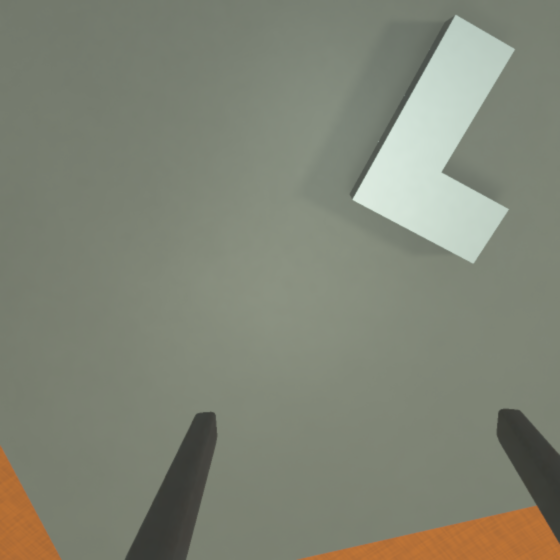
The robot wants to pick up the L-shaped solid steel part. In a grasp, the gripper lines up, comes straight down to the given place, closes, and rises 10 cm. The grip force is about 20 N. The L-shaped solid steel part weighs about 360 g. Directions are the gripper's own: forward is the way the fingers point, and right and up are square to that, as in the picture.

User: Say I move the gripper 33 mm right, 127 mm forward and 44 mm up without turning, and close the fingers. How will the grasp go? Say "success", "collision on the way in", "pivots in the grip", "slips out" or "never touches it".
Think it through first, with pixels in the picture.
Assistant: Open fingertips: (333, 166) and (481, 161)
Their height above the table: 9 mm
Way in: clear.
The fingers overlap it by 6 mm from their tips.
Width at the pads: 33 mm
Once gripped, the pads press on it about 25° from head-on.
Weight: about 360 g
Center of mass: (433, 154), 11 mm horizontally from the middle of where it's gripped
The pads can hold that.
Answer: success

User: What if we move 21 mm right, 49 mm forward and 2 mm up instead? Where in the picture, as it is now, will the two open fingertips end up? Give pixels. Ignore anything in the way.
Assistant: (309, 331) and (513, 327)

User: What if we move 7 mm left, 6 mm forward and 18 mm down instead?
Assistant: (195, 475) and (450, 473)

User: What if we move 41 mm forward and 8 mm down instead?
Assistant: (239, 373) and (446, 371)

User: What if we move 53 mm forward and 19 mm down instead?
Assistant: (245, 387) and (435, 385)

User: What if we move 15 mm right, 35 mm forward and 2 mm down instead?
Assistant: (290, 364) and (510, 360)

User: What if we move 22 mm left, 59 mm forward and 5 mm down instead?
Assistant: (177, 342) and (363, 339)
